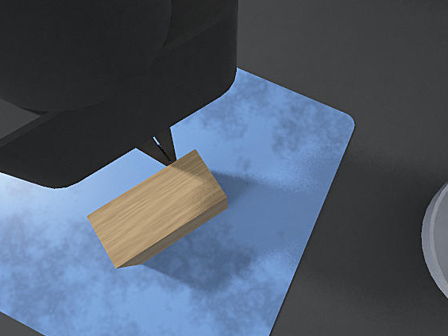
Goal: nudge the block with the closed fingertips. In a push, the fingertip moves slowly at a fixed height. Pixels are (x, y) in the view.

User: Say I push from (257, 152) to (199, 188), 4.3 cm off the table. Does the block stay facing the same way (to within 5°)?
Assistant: Yes
